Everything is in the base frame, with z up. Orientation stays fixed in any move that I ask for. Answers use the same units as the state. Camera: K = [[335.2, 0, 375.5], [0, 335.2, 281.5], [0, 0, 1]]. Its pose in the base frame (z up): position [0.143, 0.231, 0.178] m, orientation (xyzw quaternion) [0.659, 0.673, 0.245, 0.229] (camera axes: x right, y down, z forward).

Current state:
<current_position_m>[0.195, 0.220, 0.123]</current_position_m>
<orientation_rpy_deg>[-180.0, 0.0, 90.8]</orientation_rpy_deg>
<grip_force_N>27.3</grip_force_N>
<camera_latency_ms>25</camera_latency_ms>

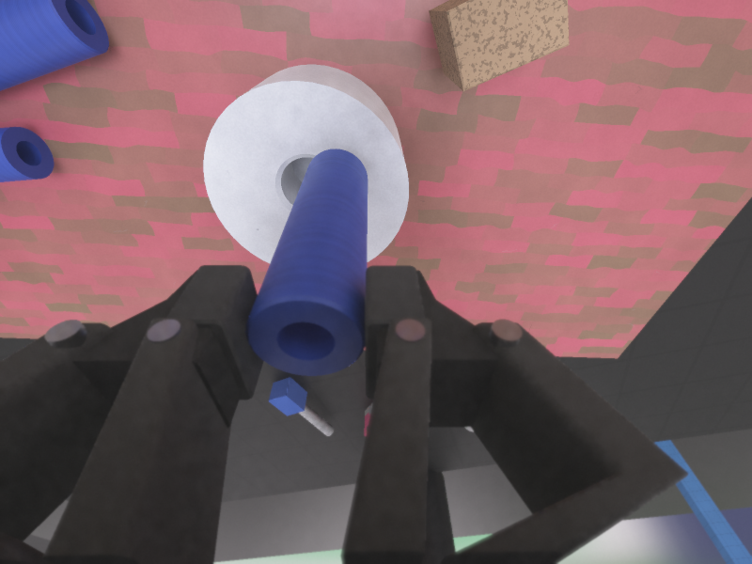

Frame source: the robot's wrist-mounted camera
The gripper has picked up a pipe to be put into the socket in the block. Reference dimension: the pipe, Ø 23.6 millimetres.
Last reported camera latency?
25 ms
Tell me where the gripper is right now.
[0.195, 0.220, 0.123]
